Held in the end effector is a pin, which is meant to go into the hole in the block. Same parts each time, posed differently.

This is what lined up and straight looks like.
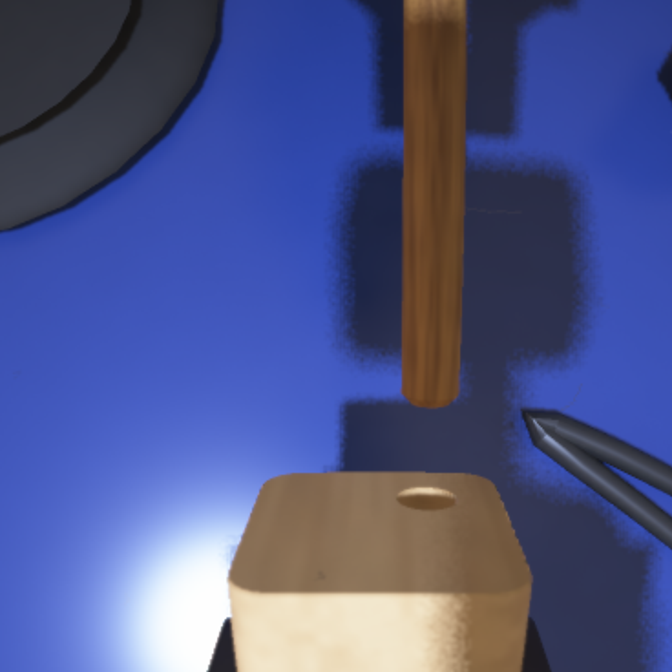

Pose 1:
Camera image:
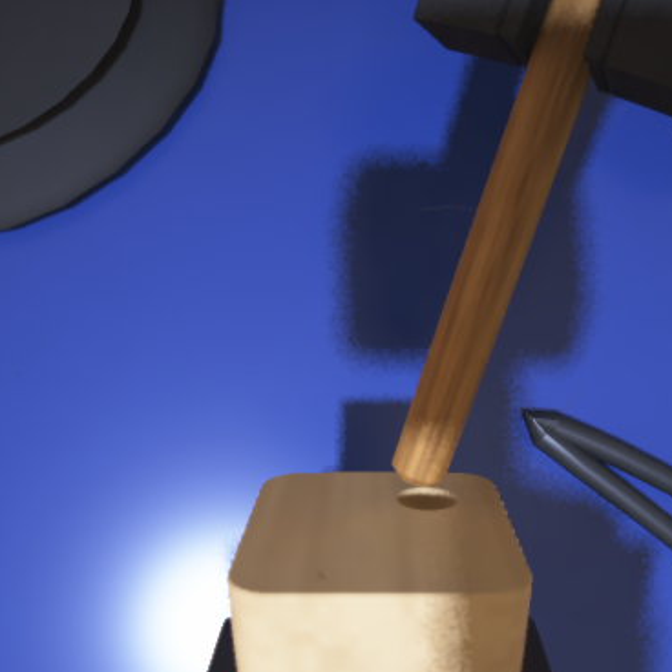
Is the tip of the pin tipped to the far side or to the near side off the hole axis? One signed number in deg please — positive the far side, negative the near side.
1
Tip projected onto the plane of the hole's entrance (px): [414, 498]

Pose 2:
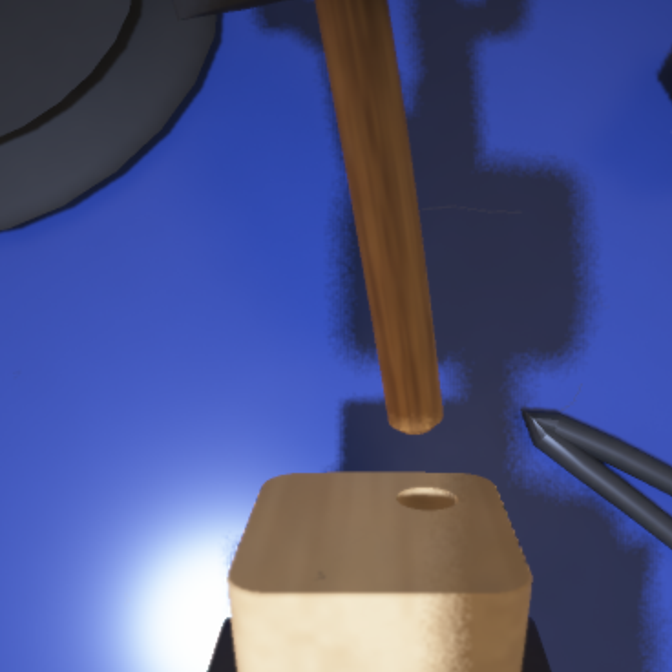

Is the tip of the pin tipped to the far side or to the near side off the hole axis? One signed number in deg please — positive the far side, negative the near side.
16
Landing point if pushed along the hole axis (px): [415, 490]

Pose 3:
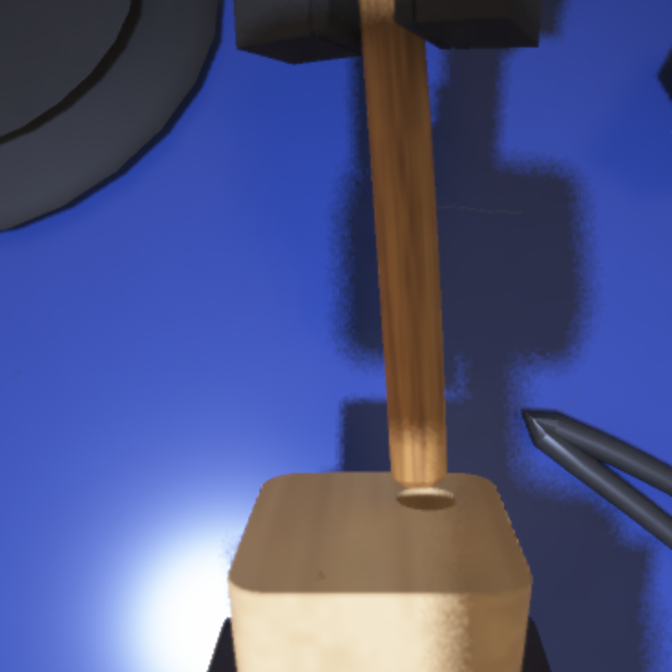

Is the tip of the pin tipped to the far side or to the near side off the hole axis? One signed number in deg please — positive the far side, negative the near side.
-1
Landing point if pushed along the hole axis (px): [419, 503]

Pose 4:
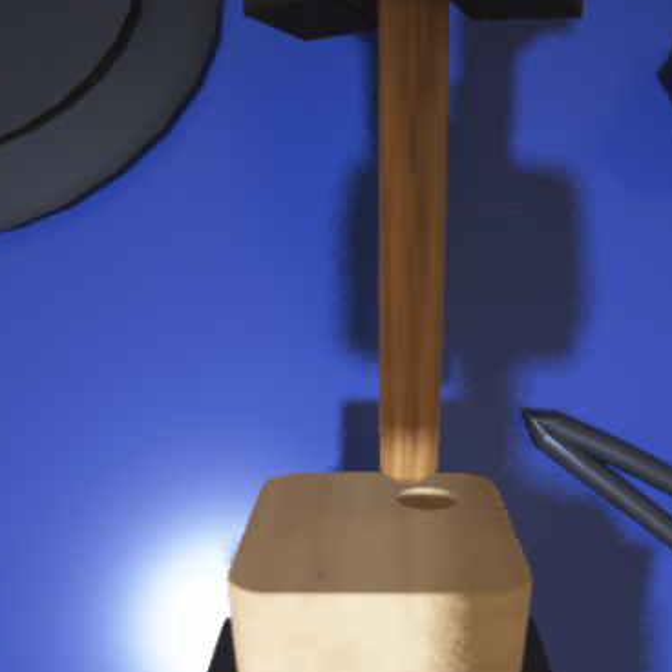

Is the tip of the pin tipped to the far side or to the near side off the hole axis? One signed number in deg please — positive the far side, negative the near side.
6
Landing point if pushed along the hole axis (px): [407, 510]

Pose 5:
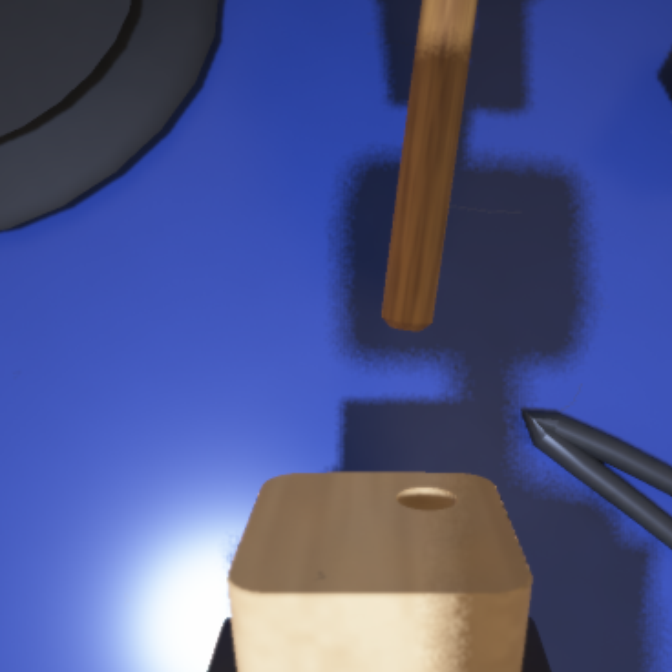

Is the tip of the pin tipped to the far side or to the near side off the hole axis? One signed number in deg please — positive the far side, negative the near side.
1
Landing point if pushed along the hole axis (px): [403, 464]

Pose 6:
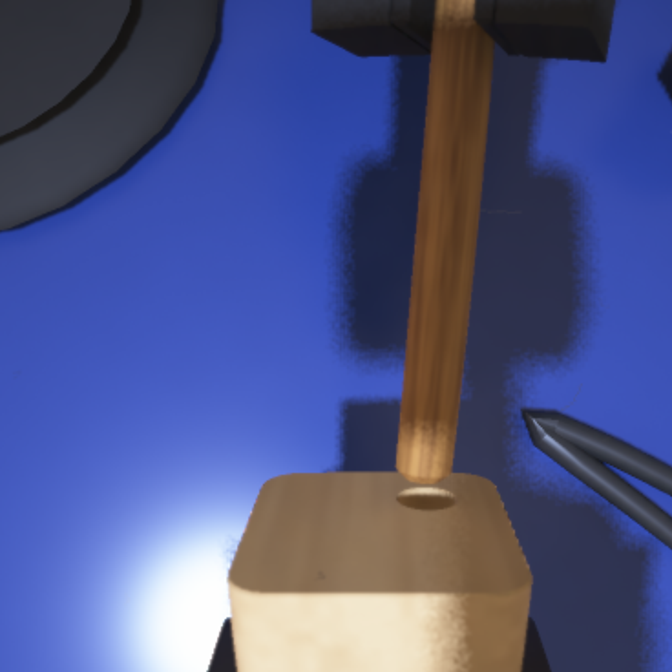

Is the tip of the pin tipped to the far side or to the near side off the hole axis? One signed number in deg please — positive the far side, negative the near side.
-2
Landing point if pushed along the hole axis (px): [422, 502]

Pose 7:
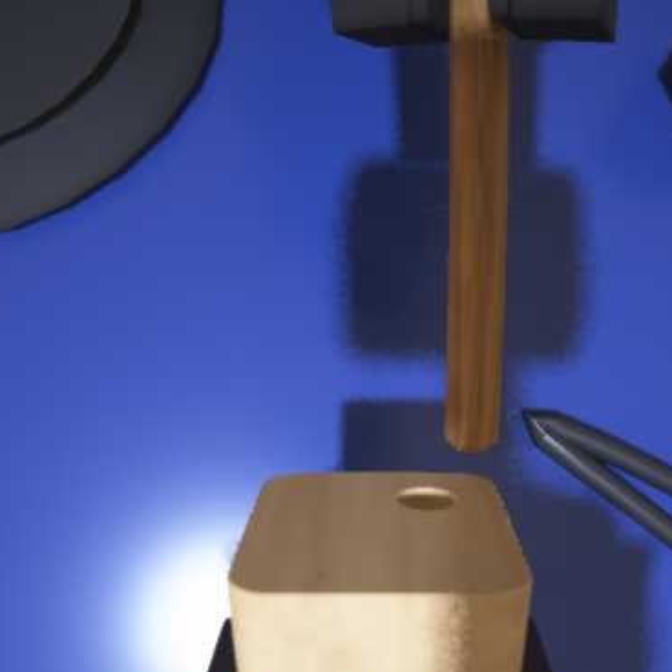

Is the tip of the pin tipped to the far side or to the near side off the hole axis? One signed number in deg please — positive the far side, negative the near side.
0
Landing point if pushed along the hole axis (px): [468, 486]
